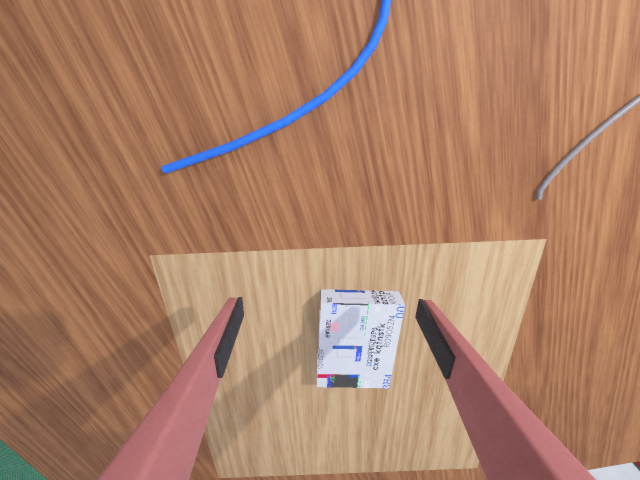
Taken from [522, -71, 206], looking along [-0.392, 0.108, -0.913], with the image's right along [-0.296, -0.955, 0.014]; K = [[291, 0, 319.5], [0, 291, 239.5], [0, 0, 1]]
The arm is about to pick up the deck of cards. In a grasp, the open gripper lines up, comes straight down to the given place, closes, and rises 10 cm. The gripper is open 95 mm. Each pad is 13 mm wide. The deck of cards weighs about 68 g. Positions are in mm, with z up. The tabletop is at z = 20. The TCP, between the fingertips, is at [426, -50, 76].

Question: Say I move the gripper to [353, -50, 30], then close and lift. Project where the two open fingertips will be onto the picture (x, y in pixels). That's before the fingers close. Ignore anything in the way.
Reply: [294, 343] and [414, 343]

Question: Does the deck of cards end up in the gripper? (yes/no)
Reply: yes
